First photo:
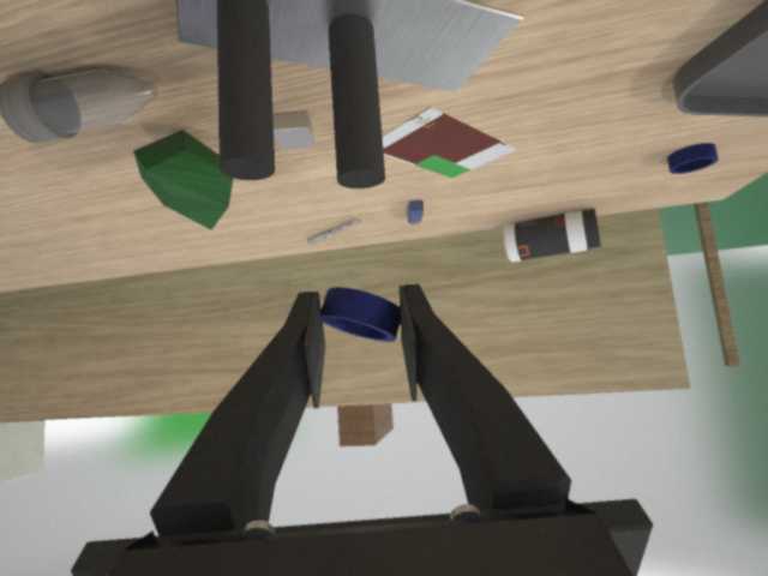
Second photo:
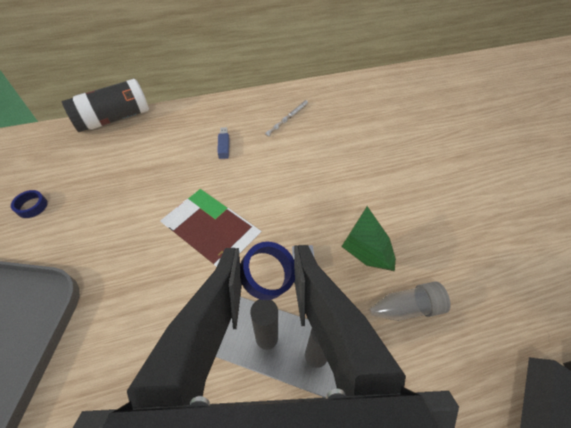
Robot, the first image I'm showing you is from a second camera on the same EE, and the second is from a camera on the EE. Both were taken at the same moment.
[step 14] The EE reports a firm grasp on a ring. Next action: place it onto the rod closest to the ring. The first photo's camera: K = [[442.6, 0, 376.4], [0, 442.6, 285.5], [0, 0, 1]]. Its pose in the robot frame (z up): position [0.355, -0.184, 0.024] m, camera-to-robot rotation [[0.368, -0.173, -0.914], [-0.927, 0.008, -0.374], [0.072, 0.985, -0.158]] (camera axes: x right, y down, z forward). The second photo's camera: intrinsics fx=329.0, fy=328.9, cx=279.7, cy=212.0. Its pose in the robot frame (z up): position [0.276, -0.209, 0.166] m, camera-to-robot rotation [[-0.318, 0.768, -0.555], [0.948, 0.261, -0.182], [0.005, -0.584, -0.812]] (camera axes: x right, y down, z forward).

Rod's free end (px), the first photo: (361, 179)
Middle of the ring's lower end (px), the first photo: (365, 302)
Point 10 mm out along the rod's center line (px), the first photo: (363, 205)
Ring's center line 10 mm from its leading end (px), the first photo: (357, 328)
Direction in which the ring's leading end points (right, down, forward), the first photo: [0.27, -0.92, 0.29]
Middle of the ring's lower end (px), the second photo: (264, 273)
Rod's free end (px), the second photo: (264, 311)
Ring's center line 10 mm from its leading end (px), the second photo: (270, 267)
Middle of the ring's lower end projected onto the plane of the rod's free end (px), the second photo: (266, 303)
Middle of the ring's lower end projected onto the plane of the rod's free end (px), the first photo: (357, 185)

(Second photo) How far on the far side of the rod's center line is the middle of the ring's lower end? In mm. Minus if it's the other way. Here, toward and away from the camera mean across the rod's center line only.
5

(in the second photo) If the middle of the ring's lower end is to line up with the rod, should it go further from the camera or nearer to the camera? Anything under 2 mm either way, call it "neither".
Nearer

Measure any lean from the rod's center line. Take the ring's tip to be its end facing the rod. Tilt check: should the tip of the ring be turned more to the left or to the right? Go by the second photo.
right

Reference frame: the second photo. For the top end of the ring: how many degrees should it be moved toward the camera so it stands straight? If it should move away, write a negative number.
-9°

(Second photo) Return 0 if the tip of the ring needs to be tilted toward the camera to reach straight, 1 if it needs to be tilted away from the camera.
0

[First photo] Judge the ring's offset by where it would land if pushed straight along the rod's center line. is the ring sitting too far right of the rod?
no

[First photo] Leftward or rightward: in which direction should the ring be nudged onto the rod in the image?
Rightward

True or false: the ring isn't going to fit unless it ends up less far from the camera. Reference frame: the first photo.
True

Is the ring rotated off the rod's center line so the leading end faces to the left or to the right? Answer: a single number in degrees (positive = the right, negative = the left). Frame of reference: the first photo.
20

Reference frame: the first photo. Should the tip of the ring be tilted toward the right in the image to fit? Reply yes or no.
no
